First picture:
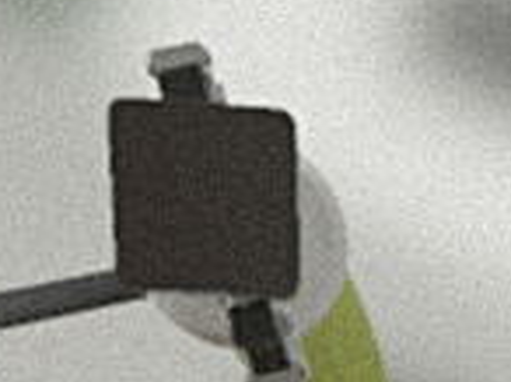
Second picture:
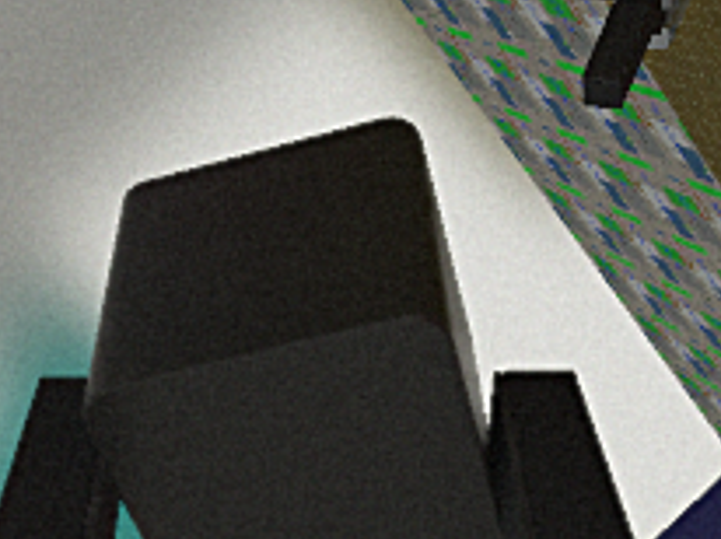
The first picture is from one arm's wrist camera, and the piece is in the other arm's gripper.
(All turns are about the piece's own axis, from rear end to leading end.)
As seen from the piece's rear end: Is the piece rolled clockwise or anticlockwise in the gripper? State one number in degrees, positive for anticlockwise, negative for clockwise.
15.3
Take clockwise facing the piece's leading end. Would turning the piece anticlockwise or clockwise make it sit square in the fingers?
Anticlockwise
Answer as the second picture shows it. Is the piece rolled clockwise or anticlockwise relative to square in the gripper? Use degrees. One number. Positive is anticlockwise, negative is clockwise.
15.3
